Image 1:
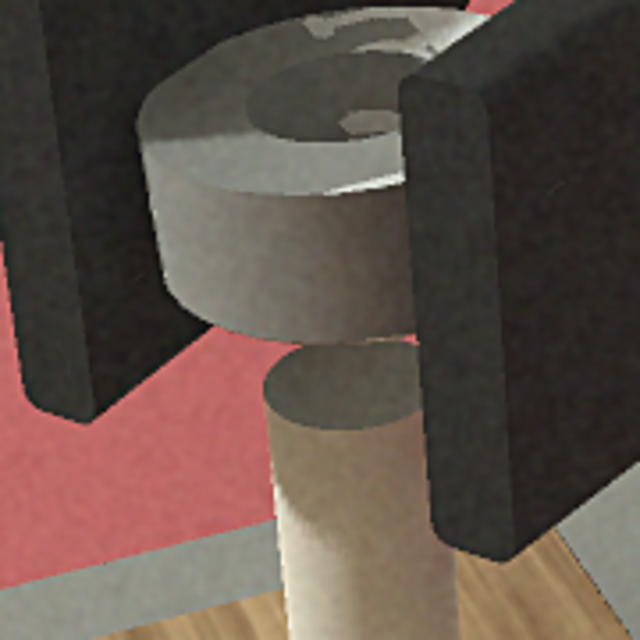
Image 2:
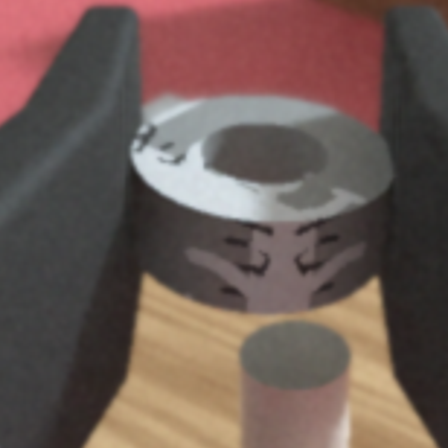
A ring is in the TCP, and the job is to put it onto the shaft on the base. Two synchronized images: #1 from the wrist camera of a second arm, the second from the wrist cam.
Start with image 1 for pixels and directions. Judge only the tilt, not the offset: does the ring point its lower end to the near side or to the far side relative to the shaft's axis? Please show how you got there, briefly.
If it were straight, the ring would be seen about 60° from end-on
It's seen about 62° from end-on
Its back end leans 62 - 60 = 2° to the far side, so its lower end points to the near side
Answer: Near side
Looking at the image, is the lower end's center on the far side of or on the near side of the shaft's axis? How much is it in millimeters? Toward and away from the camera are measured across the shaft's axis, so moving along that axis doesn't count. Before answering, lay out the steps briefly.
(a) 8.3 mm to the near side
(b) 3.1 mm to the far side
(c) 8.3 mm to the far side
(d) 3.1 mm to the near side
Image 1: lower end at [369, 243], shaft at [352, 381]
Image 2: lower end at [258, 241], shaft at [295, 353]
Let g be the gap along the axis, d the offset away from image 1's camera, and s the offset to the right in image 1
s ≈ 1.4 mm
In image 1 it looks 6.4 mm out along the axis: 0.85 g + 0.53 d = 6.4
In image 2 it looks 8.4 mm out along the axis: 0.79 g - 0.47 d - 0.39 s = 8.4
Solving: g = 9.5 mm, d = -3.1 mm
Answer: d
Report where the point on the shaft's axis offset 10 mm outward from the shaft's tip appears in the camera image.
[335, 205]
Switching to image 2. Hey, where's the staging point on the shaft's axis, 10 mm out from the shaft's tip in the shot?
[297, 245]
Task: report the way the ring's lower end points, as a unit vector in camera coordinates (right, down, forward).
[-0.08, 0.92, 0.39]
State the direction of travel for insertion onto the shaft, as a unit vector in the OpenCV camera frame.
[-0.02, 0.92, 0.39]
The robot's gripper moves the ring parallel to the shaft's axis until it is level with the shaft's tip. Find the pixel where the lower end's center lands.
[257, 342]
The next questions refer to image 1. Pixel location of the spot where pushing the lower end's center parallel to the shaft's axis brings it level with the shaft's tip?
[384, 410]
